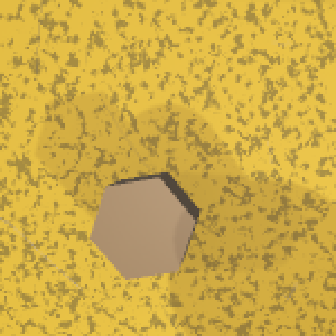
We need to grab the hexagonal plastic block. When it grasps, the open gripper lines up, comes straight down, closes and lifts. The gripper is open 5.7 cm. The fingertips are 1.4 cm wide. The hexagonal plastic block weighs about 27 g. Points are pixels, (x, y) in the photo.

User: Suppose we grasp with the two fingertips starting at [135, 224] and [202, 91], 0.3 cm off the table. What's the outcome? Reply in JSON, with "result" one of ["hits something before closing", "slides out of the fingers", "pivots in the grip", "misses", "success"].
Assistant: {"result": "hits something before closing"}
